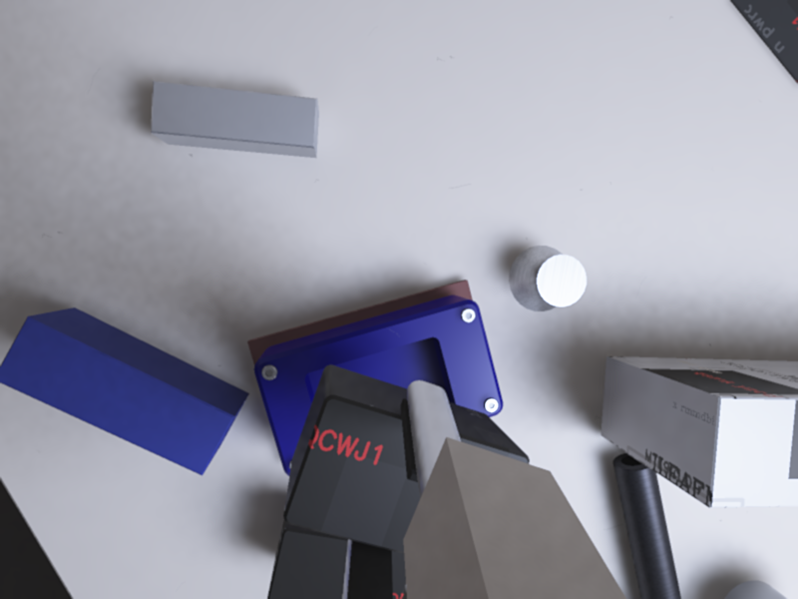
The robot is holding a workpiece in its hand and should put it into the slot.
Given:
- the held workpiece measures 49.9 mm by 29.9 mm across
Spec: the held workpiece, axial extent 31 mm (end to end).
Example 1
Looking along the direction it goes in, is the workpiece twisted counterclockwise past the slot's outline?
No.
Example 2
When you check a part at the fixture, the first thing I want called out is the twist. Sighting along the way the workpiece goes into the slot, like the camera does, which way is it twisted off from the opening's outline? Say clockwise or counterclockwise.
clockwise
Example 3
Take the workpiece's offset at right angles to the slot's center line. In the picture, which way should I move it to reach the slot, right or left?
right
